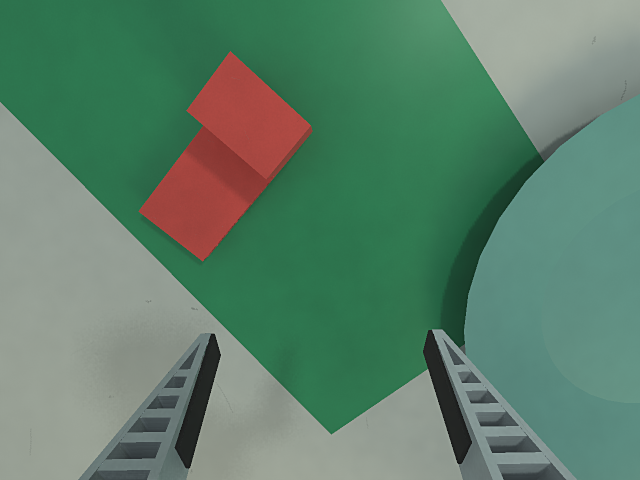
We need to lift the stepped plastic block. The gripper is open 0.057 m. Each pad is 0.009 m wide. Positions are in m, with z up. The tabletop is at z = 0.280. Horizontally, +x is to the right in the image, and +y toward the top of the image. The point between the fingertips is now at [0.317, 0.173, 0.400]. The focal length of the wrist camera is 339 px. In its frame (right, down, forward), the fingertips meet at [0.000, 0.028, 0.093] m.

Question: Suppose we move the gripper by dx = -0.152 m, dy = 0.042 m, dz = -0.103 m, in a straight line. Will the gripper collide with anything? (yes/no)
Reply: no

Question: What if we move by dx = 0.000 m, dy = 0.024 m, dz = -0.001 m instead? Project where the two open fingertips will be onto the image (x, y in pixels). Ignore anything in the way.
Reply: [212, 261] and [430, 257]

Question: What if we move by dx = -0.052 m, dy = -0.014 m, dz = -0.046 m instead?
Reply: [126, 315] and [263, 312]
